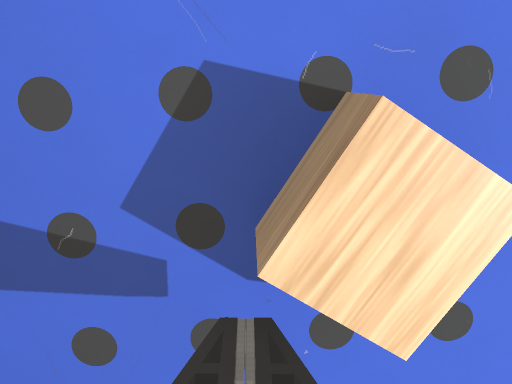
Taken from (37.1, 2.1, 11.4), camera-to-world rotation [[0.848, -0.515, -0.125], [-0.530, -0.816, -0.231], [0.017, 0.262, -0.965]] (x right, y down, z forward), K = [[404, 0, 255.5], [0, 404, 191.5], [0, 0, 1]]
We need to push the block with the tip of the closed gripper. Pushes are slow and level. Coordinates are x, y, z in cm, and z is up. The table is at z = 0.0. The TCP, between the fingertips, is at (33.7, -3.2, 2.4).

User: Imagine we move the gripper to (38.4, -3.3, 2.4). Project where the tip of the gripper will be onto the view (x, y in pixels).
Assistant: (411, 252)

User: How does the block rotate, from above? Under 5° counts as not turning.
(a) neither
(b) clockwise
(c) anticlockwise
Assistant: c
